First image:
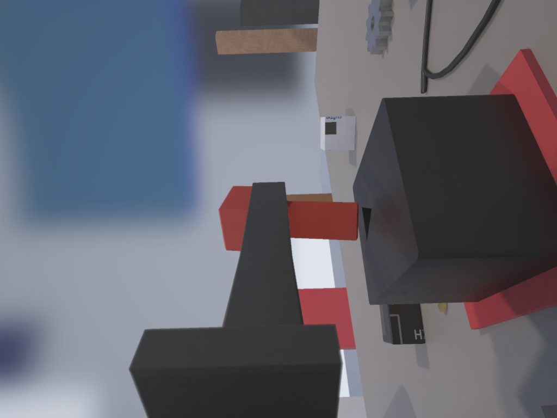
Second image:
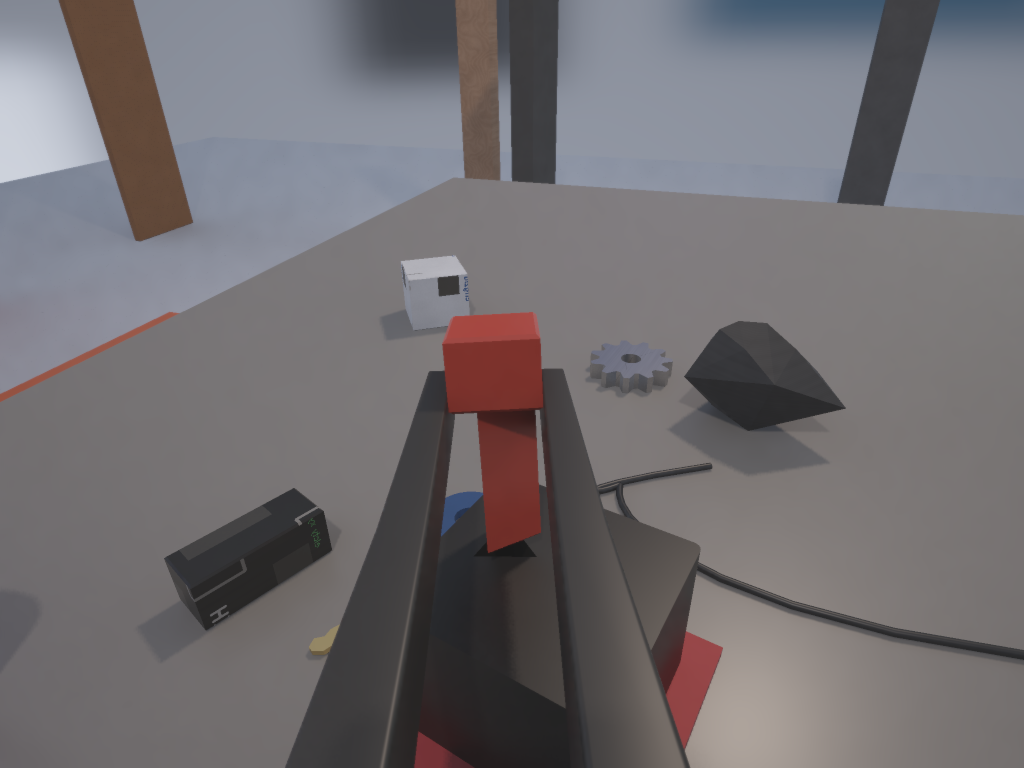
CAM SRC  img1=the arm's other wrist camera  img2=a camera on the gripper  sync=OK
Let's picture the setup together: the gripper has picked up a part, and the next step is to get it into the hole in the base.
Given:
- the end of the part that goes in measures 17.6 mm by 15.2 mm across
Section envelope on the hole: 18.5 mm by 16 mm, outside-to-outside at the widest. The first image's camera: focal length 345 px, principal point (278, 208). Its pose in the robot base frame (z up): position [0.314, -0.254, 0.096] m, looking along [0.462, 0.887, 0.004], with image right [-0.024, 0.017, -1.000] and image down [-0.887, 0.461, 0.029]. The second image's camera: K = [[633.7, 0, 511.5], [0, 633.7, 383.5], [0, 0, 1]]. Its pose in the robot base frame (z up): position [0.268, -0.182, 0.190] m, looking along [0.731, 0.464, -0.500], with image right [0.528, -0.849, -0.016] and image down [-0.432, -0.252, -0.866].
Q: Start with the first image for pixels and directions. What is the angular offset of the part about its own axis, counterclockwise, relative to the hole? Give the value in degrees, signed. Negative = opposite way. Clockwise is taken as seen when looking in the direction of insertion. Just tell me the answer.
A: 33
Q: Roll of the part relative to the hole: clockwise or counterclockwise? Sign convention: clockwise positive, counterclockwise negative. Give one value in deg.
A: -33
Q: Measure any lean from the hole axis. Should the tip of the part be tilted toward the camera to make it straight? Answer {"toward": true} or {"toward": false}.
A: {"toward": false}
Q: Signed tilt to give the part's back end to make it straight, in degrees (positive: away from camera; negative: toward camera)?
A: -9°
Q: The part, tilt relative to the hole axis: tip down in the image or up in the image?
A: Down
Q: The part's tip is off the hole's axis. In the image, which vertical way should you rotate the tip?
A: Up
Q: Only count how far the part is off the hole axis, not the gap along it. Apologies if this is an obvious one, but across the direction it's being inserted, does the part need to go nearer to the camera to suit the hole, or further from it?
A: further
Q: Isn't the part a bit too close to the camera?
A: Yes
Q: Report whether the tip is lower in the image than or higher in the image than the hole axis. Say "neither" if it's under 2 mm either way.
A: neither
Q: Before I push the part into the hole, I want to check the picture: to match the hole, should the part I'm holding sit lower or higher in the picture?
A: higher
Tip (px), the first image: (357, 221)
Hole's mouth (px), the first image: (366, 219)
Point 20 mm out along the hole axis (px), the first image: (324, 220)
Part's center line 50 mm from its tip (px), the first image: (254, 218)
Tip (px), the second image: (506, 536)
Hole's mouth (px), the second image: (506, 543)
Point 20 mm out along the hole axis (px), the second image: (504, 491)
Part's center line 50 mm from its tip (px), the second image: (495, 375)
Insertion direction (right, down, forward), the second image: [0.02, 0.87, 0.50]
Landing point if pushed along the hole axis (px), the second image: (506, 548)
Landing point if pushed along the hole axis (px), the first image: (367, 220)
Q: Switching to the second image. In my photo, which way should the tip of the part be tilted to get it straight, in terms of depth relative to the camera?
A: Away from the camera
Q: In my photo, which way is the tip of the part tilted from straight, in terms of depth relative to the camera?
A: Toward the camera
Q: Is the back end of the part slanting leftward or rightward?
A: It slants leftward.
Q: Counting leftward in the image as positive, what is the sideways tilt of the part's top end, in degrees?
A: 2°
